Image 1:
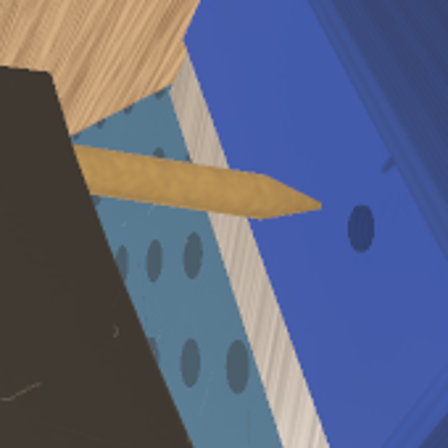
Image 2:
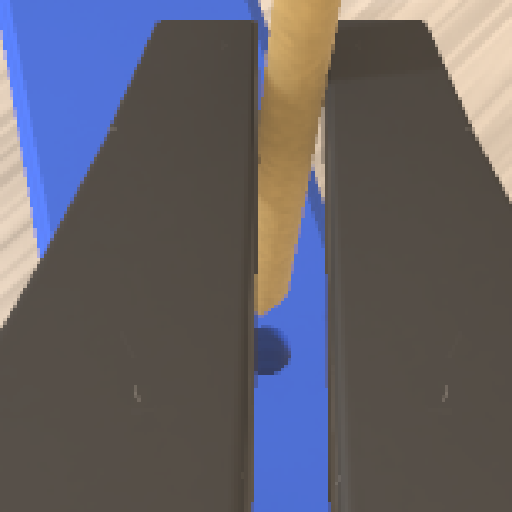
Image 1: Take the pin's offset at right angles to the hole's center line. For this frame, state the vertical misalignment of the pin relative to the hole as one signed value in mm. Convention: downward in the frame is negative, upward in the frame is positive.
+1 mm
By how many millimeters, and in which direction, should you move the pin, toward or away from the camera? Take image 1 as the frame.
1 mm toward the camera
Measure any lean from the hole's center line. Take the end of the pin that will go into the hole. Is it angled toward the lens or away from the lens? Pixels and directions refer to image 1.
Away from the lens
